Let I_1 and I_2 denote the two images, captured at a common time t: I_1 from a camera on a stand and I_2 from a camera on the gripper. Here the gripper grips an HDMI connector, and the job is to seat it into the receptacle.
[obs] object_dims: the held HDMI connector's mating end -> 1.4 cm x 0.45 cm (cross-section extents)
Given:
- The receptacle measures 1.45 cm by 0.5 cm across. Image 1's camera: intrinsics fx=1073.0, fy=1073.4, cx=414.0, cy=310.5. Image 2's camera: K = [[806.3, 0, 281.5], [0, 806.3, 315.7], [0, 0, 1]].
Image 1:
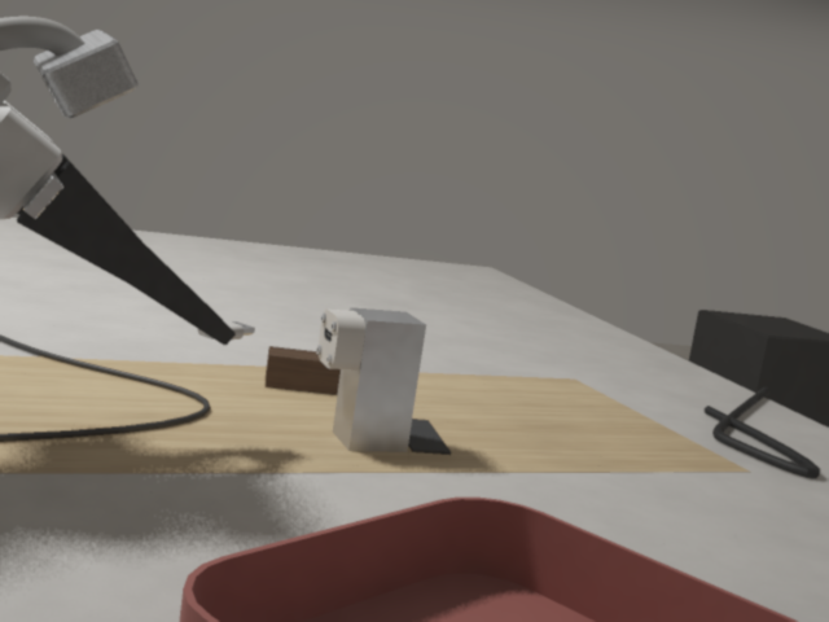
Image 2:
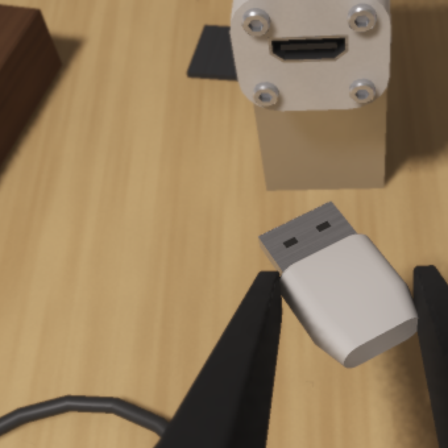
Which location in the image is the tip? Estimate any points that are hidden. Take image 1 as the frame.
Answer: [245, 328]
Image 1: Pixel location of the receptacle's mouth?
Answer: [328, 335]
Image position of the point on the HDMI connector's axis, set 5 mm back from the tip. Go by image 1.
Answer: [238, 329]
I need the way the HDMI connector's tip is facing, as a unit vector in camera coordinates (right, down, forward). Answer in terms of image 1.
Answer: [0.60, -0.05, 0.80]
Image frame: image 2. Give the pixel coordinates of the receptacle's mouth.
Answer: [308, 49]
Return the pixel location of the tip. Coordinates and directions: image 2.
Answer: [295, 226]
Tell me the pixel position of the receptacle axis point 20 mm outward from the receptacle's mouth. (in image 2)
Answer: [305, 121]
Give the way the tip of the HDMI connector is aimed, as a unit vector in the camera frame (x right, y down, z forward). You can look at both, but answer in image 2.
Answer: [-0.48, -0.71, 0.51]
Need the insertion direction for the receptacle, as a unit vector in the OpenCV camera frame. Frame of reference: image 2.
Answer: [0.05, -0.85, 0.53]
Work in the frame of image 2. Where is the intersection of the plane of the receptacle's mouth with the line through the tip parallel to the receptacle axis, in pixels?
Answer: [304, 47]
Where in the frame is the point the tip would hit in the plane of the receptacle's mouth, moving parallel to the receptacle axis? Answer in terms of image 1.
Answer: [327, 334]
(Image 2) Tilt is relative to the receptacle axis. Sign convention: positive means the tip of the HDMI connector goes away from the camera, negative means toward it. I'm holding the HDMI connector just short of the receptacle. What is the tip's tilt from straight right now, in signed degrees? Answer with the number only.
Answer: 4
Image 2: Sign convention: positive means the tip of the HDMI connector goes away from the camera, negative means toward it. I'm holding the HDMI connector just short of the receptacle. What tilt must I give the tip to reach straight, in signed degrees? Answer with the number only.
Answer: -4
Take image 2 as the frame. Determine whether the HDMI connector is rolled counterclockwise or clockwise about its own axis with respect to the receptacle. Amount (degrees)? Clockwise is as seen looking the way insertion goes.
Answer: 0°
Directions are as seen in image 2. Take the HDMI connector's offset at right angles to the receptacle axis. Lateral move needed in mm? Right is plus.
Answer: 0.9 mm
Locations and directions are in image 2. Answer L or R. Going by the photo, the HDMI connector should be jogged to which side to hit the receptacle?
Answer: R
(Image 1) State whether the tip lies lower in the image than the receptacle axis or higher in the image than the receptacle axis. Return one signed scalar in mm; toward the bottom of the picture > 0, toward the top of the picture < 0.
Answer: -0.6
